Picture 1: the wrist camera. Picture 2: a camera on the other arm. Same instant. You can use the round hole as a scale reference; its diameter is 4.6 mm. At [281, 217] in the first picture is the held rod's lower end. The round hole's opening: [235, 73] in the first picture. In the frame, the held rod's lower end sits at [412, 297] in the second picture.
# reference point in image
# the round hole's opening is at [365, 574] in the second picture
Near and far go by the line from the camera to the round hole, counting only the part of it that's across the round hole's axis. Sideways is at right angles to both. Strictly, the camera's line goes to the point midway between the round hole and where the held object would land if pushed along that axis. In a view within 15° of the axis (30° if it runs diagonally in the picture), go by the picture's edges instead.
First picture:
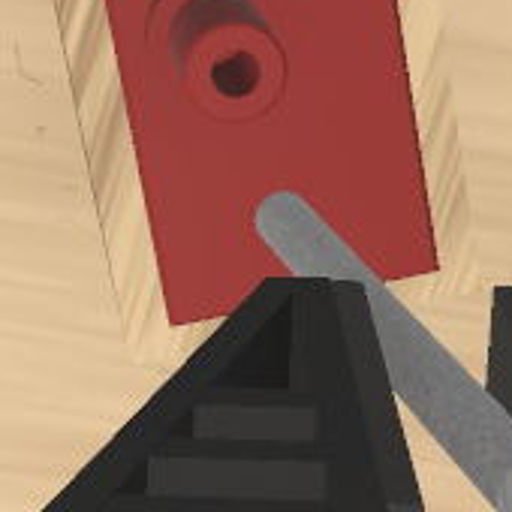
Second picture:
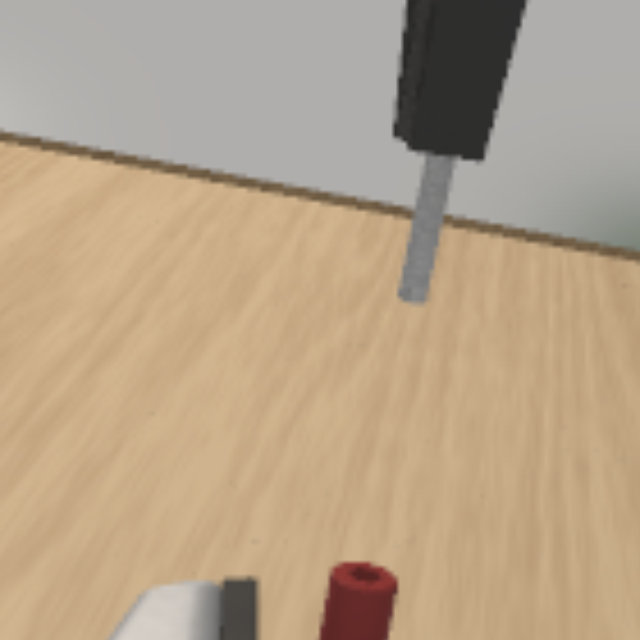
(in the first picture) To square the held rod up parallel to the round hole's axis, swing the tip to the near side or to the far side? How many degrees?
4° to the far side
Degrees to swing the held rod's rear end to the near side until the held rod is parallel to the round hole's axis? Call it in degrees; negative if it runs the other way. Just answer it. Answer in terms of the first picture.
4
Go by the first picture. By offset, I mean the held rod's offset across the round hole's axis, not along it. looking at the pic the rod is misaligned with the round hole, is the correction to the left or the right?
to the right
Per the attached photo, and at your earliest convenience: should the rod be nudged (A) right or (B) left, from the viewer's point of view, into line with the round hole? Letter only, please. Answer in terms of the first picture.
A
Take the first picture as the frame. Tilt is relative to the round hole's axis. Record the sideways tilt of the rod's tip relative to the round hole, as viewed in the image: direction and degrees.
Left, 7°
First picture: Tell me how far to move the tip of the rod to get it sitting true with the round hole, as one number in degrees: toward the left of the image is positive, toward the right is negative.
-7°
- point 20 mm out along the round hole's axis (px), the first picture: [268, 133]
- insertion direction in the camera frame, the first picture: [-0.08, -0.27, 0.96]
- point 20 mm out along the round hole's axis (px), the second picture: [389, 443]
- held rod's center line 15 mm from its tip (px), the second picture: [432, 197]
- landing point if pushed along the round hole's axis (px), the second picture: [361, 568]
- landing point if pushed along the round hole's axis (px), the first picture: [212, 77]
